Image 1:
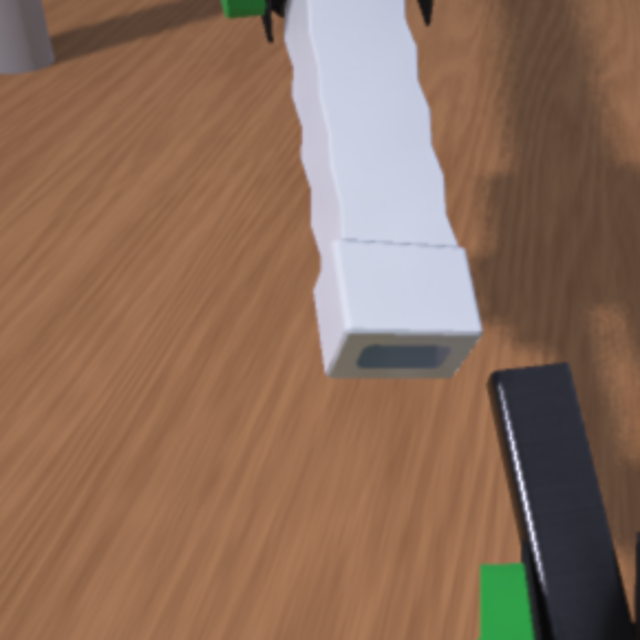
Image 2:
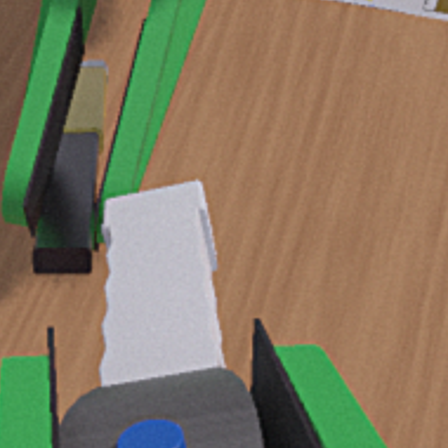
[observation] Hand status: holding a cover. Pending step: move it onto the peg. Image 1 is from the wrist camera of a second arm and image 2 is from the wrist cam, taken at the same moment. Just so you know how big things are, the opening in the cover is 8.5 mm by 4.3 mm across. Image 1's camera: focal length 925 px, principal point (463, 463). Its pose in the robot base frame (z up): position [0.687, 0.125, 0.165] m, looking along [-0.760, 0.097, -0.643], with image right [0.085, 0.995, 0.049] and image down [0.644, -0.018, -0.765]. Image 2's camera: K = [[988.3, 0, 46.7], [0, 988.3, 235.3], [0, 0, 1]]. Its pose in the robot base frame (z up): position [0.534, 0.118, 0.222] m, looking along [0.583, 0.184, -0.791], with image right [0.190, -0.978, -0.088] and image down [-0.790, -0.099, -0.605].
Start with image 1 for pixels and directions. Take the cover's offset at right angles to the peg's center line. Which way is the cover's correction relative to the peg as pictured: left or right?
Right
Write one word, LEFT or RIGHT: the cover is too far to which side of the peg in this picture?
LEFT
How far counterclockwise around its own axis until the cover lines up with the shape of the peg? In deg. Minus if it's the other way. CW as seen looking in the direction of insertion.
-12
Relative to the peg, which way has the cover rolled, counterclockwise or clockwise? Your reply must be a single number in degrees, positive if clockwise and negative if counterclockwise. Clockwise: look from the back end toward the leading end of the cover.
-12
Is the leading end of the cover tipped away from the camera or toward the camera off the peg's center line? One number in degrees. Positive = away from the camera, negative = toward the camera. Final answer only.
-3
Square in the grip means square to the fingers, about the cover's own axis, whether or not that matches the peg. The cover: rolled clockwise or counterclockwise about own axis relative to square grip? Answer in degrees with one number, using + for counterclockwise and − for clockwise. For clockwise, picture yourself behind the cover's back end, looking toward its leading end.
13
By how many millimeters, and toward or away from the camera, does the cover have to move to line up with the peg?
9.2 mm away from the camera.
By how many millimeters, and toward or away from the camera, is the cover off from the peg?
9.2 mm toward the camera.
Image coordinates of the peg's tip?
(527, 374)
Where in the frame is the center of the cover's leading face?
(403, 357)
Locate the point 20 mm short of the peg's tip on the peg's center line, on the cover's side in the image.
(488, 205)
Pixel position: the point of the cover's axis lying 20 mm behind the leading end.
(372, 180)
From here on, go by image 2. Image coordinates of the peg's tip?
(62, 261)
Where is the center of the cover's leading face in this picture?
(158, 219)
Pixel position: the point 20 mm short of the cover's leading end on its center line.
(162, 289)
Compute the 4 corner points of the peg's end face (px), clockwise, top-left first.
(31, 247), (92, 247), (92, 274), (32, 275)
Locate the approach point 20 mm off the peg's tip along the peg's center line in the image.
(53, 327)
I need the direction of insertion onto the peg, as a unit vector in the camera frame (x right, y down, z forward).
[0.07, -0.37, 0.93]
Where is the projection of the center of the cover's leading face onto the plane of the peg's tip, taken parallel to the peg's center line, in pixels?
(158, 217)
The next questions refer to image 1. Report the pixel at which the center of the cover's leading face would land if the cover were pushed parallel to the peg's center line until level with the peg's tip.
(404, 362)
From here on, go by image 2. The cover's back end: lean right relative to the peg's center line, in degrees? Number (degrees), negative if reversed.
-1
